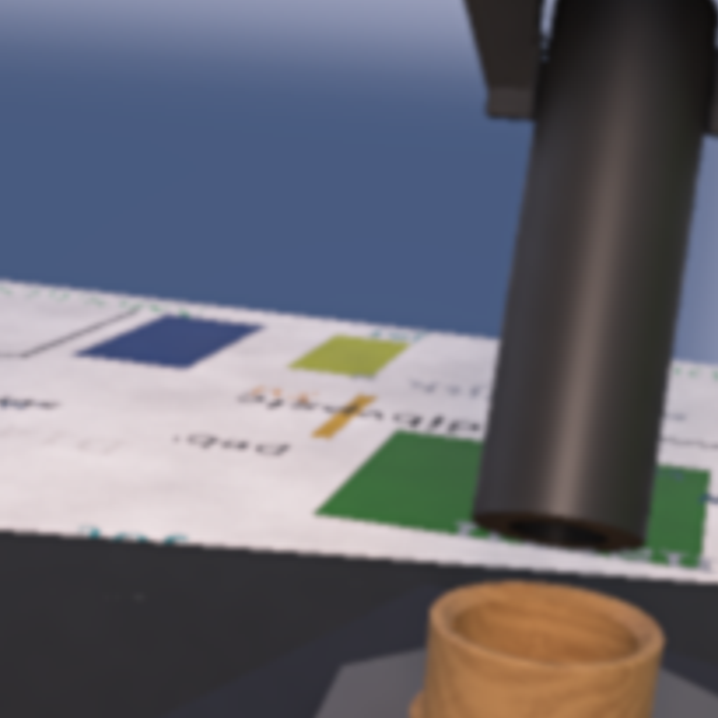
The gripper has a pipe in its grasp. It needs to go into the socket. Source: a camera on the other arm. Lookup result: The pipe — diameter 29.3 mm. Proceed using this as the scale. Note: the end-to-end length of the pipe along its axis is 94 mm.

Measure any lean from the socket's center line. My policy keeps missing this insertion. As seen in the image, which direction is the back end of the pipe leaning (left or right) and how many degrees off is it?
Right, 2 degrees
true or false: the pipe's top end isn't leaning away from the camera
false
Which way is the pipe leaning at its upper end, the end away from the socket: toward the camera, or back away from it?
Back away from it
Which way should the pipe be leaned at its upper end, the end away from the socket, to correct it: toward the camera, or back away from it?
Toward the camera
